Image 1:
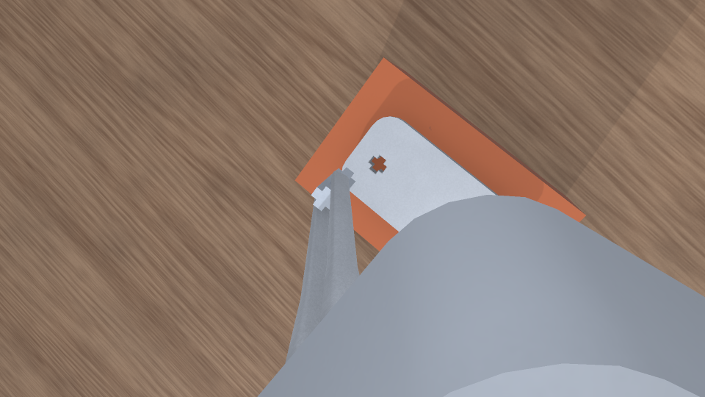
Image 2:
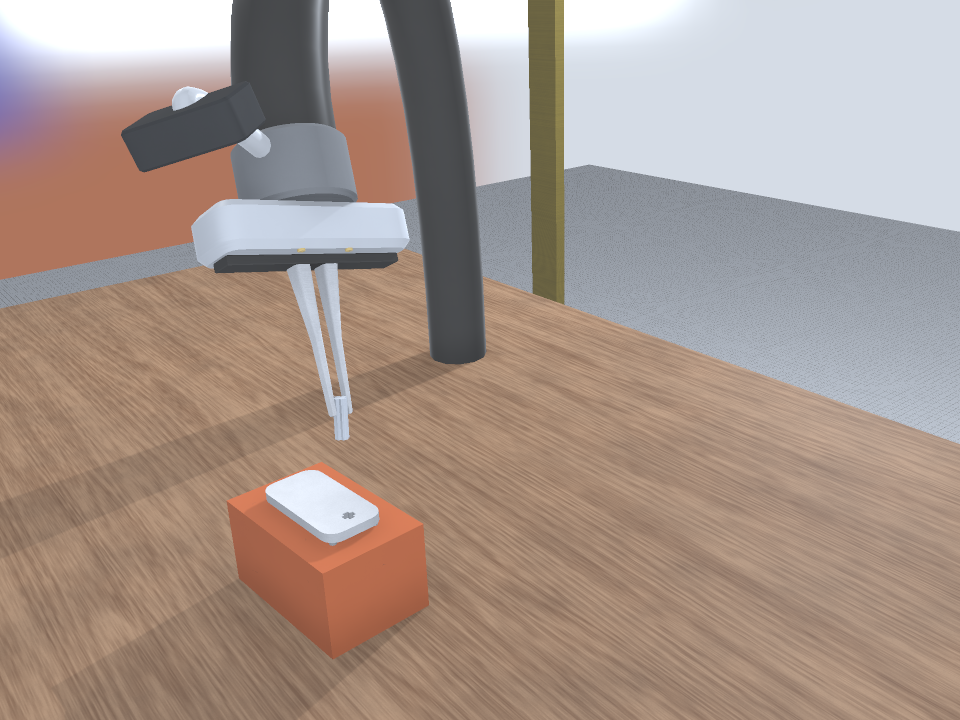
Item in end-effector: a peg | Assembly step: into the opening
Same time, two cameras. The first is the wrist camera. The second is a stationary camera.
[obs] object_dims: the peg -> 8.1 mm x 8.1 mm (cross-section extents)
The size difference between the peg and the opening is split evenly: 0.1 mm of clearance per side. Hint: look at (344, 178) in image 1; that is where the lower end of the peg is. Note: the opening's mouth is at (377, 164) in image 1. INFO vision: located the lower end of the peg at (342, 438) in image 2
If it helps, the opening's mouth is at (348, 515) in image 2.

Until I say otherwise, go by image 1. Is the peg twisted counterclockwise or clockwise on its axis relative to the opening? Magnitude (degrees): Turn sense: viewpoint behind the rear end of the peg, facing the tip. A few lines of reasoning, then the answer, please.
Across its tip, its midline runs from (335, 171) to (352, 184)
Matched to the opening, that would run from (335, 171) to (352, 184)
So it's rolled about 0°
=> 0°

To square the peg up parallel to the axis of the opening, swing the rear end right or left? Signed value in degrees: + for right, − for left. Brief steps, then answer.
Tip at (344, 178)
20 mm back along its center line: (329, 193)
If it were straight, that would be at (327, 184)
The difference has a component of 0.9 px right
At about 2.83 px/mm, that's 0.9 / 2.83 = 0.3 mm
Its rear end leans asin(0.3 / 20) = 1° that way, so its tip points left
=> -1

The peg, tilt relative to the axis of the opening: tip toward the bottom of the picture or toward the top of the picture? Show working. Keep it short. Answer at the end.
Tip at (344, 178)
20 mm back along its center line: (329, 193)
If it were straight, that would be at (327, 184)
The difference has a component of 8.8 px toward the bottom of the picture
At about 2.94 px/mm, that's 8.8 / 2.94 = 3.0 mm
Its rear end leans asin(3.0 / 20) = 9° that way, so its tip points toward the top of the picture
=> up

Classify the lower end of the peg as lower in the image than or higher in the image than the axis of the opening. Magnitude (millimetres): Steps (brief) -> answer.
Tip at (344, 178), opening at (377, 164)
Gap along the axis ≈ 54.6 mm
Pushed straight in, it lands at (375, 166)
Its miss has a component of 1.8 px toward the bottom of the picture
Scale that way ≈ 2.09 px/mm
Offset = 1.8 / 2.09 = 0.9 mm
=> lower, 0.9 mm
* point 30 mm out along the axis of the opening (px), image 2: (344, 473)
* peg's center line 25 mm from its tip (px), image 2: (339, 399)
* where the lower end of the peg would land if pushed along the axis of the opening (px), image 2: (350, 514)

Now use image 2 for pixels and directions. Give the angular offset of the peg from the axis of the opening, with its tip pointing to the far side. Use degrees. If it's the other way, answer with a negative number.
-8
